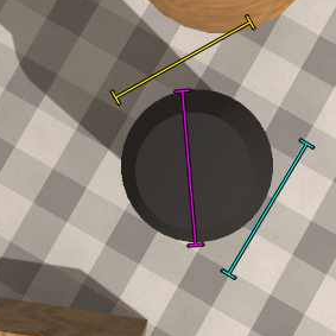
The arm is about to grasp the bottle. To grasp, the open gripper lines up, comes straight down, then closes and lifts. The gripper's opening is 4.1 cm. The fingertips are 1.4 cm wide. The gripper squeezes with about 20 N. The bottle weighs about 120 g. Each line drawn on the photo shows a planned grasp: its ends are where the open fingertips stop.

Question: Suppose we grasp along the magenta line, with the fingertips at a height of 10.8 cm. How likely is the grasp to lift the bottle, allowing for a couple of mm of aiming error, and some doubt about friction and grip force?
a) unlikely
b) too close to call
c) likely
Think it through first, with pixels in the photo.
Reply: Open fingertips: (182, 91) and (195, 245)
Way in: clear.
The fingers overlap it by 2.2 cm from their tips.
Width at the pads: 2.7 cm
Once gripped, the pads press on it head-on.
Weight: about 120 g
Center of mass: (199, 161), 0.2 cm horizontally from the middle of where it's gripped
The pads can hold that.
Answer: c
